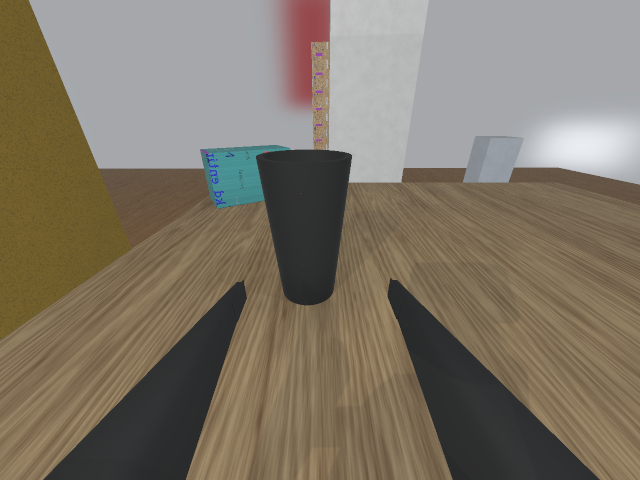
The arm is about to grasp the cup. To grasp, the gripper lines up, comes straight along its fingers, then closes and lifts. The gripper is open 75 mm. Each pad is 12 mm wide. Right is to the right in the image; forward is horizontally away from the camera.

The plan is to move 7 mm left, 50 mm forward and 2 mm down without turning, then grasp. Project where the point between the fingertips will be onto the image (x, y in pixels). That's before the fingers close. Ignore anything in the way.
(308, 246)

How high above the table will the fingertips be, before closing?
53 mm

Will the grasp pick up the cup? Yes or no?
No
